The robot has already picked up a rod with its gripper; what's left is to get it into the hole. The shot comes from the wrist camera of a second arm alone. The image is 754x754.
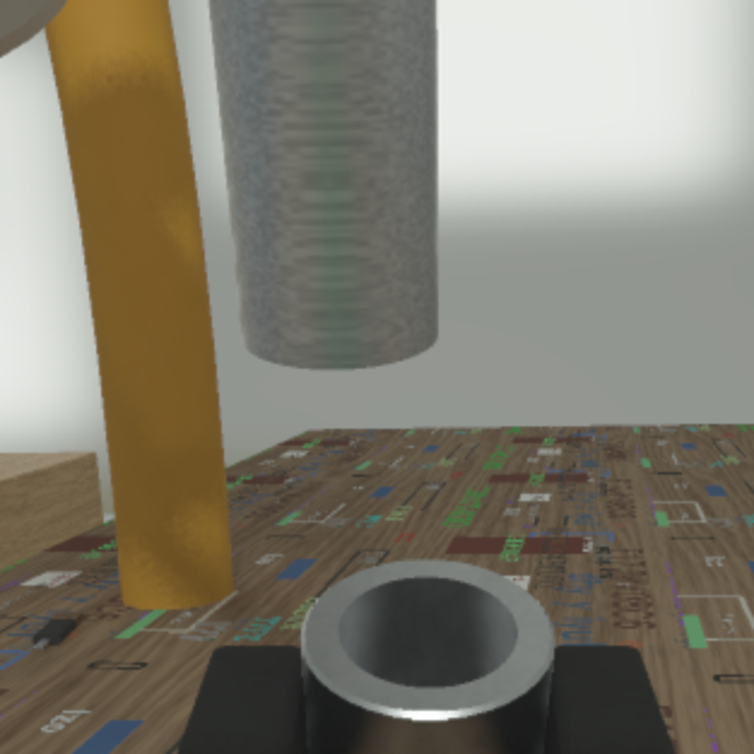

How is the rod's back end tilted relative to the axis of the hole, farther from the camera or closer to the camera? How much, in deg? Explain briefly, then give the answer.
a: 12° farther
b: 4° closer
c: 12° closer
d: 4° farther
Leading end at (340, 334)
20 mm back along its center line: (324, 21)
If it were straight, that would be at (330, 24)
The difference has a component of 3.8 px farther from the camera
At about 2.77 px/mm, that's 3.8 / 2.77 = 1.4 mm
Its back end leans asin(1.4 / 20) = 4° that way, so its leading end points closer to the camera
So: d
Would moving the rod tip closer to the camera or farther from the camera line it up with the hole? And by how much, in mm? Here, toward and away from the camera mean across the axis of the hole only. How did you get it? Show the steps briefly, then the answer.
Leading end at (340, 334), hole at (428, 628)
Gap along the axis ≈ 27.7 mm
Pushed straight in, it lands at (350, 638)
Its miss has a component of 9.5 px closer to the camera
Scale that way ≈ 7.16 px/mm
Offset = 9.5 / 7.16 = 1.3 mm
So: 1.3 mm farther
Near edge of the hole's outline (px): (431, 688)
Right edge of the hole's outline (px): (517, 628)
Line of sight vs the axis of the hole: 52°
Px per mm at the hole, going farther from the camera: 7.1
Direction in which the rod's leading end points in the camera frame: [0.01, 0.85, 0.52]
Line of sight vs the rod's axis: 71°
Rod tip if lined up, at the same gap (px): (434, 327)
